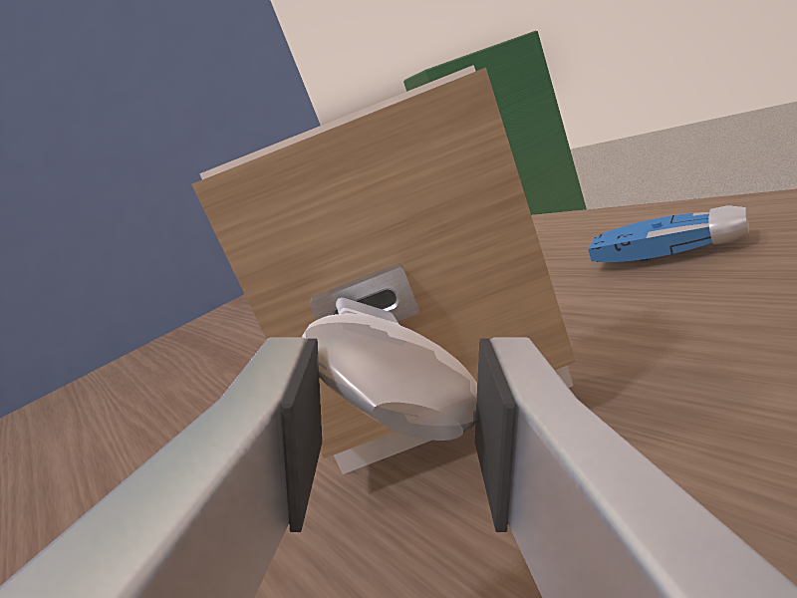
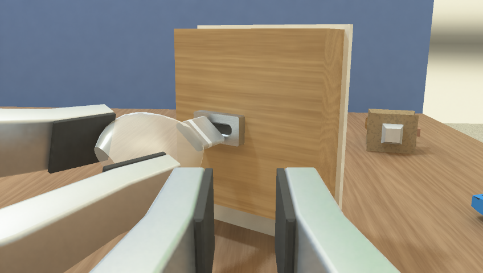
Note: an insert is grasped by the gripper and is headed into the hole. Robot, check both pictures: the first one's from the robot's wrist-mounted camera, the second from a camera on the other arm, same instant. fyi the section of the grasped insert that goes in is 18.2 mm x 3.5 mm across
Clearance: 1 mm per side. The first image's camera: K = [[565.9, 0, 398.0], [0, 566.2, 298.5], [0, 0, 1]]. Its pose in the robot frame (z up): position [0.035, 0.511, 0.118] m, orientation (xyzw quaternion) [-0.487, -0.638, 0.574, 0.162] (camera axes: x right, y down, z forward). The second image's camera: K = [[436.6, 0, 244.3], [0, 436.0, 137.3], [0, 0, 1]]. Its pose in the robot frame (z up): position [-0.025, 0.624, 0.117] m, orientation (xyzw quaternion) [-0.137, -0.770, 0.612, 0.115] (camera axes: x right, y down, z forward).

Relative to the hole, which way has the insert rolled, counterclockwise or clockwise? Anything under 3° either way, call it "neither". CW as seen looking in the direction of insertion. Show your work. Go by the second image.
Across its tip, its midline runs from (202, 117) to (223, 140)
Matched to the hole, that would run from (199, 127) to (227, 130)
So it's rolled about 41° clockwise
=> clockwise
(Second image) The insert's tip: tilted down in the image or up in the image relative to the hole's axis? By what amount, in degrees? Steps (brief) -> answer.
Tip at (213, 128)
50 mm back along its center line: (152, 149)
If it were straight, that would be at (144, 147)
The difference has a component of 3.7 px down in the image
At about 2.27 px/mm, that's 3.7 / 2.27 = 1.6 mm
Its tail end leans asin(1.6 / 50) = 2° that way, so its tip points up in the image
=> 2° up
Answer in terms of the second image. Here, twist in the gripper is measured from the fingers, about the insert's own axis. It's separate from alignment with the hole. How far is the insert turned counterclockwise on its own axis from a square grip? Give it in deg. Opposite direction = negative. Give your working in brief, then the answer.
Across its tip, its midline runs from (202, 117) to (223, 140)
Square in the fingers, that would run from (200, 121) to (226, 136)
So it's rolled about 20° clockwise
=> -20
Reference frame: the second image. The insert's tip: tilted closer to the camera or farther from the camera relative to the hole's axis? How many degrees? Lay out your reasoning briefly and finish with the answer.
If it were straight, the insert would be seen about 39° from end-on
It's seen about 34° from end-on
Its tail end leans 39 - 34 = 5° closer to the camera, so its tip points farther from the camera
=> 5° farther
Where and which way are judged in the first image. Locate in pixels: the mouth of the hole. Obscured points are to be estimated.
(365, 307)
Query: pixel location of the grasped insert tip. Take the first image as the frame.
(364, 309)
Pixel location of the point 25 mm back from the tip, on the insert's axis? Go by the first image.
(376, 334)
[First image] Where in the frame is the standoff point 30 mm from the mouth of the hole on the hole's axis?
(368, 341)
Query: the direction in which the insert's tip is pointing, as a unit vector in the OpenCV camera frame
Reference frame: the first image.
[-0.18, -0.24, 0.95]
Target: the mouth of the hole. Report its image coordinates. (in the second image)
(215, 128)
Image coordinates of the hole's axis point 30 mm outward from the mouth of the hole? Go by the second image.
(177, 138)
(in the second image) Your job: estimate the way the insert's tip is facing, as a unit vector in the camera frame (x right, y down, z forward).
[0.47, -0.19, 0.86]
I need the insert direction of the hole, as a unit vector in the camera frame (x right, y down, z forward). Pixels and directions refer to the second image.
[0.55, -0.18, 0.81]
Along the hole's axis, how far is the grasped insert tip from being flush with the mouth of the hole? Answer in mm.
1.6 mm
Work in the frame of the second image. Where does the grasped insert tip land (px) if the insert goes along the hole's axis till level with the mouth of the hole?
(215, 128)
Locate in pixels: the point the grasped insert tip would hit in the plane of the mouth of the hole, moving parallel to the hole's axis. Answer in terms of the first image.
(364, 308)
